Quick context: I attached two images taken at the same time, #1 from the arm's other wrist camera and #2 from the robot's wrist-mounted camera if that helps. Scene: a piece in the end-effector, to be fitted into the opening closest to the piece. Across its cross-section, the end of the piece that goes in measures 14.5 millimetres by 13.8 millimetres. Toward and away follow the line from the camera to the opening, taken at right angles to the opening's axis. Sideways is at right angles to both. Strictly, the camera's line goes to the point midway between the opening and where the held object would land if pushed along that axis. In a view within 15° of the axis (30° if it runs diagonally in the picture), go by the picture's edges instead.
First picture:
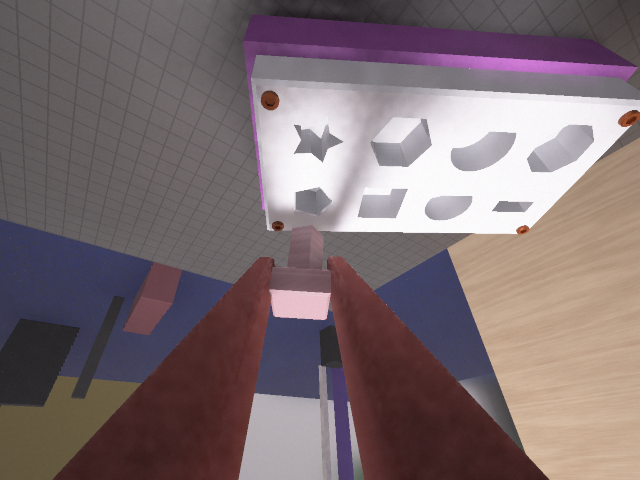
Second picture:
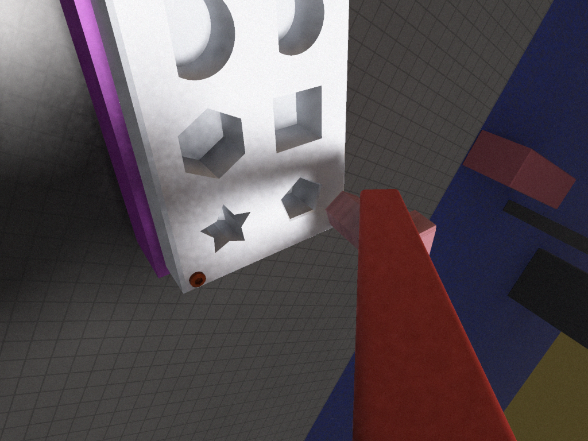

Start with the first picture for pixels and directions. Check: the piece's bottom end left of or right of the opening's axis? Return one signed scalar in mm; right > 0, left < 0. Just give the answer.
-2.8

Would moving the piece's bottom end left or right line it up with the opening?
right

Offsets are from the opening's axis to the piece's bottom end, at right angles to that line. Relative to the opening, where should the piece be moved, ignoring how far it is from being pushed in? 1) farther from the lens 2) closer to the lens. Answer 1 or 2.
2

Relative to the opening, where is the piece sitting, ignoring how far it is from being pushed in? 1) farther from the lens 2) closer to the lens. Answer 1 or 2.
1

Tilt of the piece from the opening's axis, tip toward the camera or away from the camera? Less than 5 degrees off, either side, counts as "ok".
ok

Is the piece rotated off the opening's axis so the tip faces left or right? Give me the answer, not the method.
right

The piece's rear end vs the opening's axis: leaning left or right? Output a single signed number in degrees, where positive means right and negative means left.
-5

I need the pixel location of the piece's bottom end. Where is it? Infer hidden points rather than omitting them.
[306, 235]

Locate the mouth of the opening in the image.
[311, 202]

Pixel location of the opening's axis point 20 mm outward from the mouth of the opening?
[313, 238]

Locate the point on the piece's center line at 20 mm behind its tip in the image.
[302, 273]

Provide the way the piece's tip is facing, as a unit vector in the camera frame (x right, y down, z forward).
[0.04, -0.78, 0.62]

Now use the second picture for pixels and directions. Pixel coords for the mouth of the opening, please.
[301, 199]

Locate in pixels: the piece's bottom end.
[340, 207]

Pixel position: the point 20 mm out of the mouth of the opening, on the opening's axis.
[334, 224]

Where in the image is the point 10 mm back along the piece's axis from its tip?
[358, 222]

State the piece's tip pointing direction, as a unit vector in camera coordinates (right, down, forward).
[-0.54, -0.54, 0.64]

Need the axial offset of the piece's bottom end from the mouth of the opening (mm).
10.4

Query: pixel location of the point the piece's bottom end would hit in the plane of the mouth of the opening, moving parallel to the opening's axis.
[324, 195]

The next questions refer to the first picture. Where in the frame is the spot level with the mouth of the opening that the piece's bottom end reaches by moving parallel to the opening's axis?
[306, 217]
